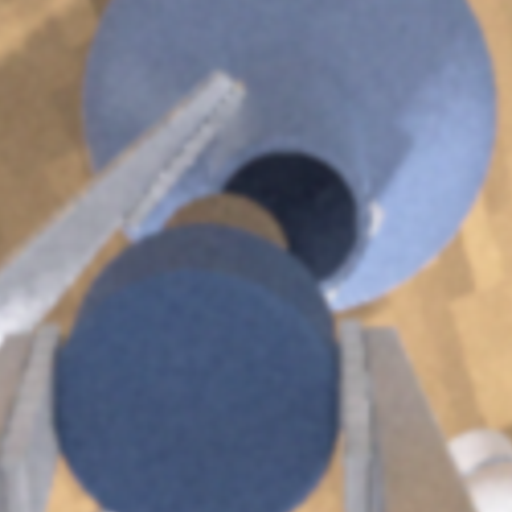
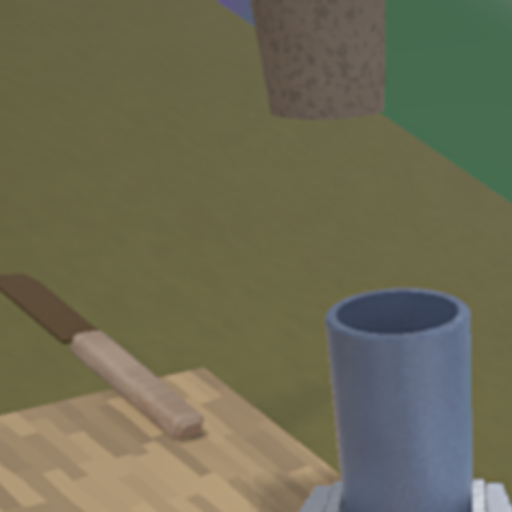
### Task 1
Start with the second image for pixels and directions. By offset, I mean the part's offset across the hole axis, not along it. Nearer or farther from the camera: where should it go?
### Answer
farther

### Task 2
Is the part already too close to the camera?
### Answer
Yes

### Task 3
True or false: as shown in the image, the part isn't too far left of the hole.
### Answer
False

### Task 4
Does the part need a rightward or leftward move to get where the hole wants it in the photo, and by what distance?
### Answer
Rightward, 7.2 mm
